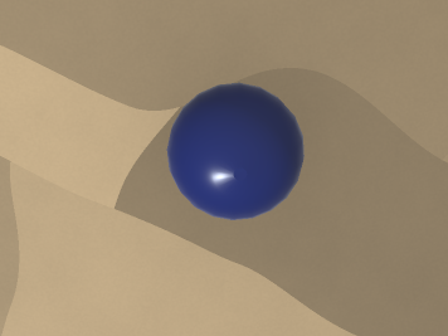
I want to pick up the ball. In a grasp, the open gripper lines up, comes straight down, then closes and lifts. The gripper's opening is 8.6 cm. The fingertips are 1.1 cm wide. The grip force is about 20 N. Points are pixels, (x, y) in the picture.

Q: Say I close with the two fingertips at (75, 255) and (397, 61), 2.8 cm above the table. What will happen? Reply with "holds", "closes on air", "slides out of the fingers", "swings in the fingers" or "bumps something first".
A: slides out of the fingers
